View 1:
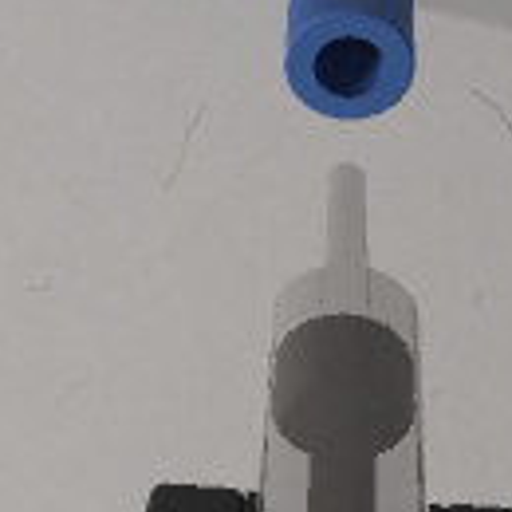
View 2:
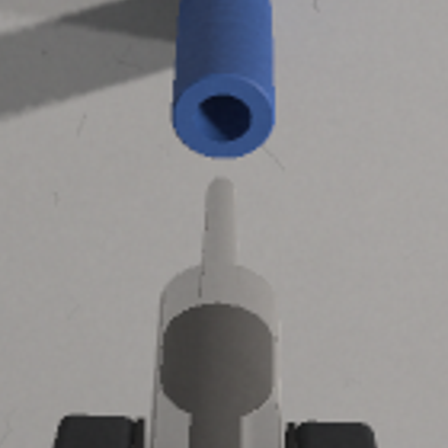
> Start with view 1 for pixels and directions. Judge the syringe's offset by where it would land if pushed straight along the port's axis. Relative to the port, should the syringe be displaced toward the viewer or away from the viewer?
Toward the viewer
